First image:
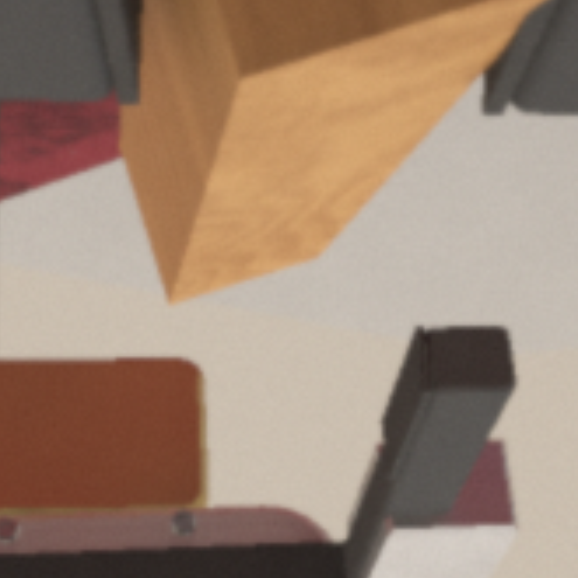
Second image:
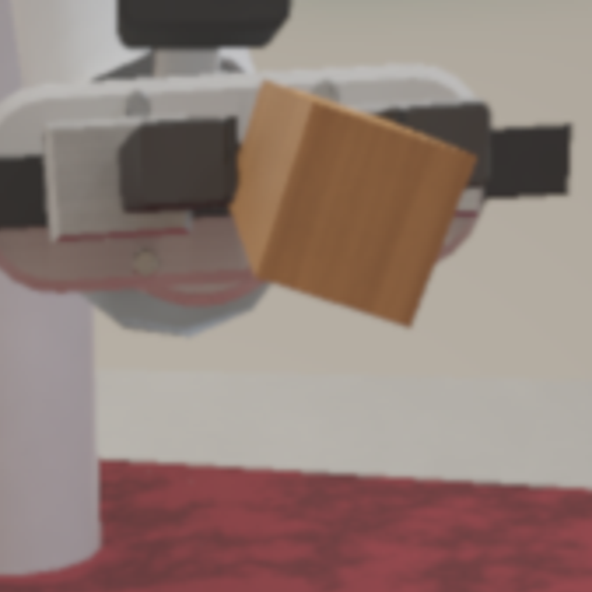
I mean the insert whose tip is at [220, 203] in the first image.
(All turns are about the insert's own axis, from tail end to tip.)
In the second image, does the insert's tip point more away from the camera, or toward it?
Toward

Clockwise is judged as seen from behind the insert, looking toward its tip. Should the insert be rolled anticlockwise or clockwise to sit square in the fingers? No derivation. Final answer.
Clockwise
